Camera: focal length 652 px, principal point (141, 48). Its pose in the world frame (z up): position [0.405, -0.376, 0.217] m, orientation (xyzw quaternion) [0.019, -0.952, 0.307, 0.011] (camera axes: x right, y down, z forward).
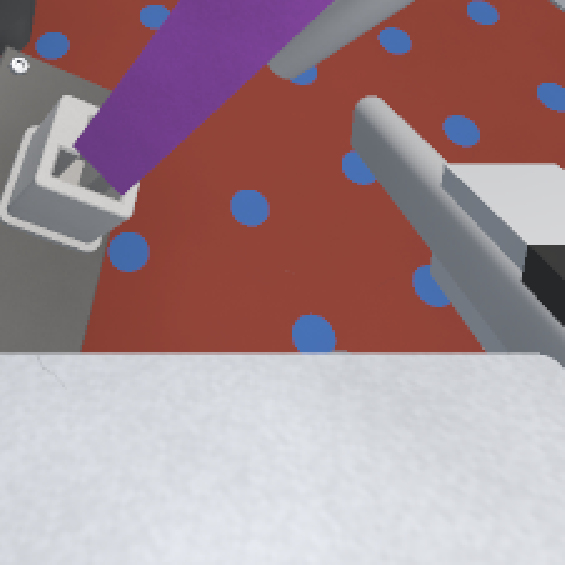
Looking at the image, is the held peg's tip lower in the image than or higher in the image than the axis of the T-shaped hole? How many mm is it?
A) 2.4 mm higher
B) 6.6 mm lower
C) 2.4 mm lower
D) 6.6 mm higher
C
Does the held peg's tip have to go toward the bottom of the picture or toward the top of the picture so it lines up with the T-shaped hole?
Up
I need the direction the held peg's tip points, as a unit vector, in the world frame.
[0.33, -0.05, -0.94]
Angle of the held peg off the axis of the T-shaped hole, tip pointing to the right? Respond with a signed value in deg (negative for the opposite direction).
3
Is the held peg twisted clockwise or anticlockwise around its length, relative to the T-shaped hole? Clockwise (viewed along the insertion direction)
Clockwise
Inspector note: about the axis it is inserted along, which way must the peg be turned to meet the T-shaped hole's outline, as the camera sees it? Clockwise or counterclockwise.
counterclockwise
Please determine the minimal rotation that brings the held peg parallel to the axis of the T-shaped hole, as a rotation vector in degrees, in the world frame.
[-1, -3, 0]
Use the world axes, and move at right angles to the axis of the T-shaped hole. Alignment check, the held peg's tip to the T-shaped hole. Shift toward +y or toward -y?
-y
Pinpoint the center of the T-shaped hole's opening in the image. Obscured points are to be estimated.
(96, 154)
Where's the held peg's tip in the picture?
(119, 149)
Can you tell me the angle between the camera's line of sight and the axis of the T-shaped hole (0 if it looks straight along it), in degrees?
29
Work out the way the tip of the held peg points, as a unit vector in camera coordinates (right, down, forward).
[-0.36, 0.49, 0.79]
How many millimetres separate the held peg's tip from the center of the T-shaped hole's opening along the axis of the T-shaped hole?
11.0 mm
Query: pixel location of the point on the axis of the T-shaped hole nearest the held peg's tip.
(114, 138)
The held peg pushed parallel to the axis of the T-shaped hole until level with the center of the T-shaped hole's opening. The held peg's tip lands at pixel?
(102, 164)
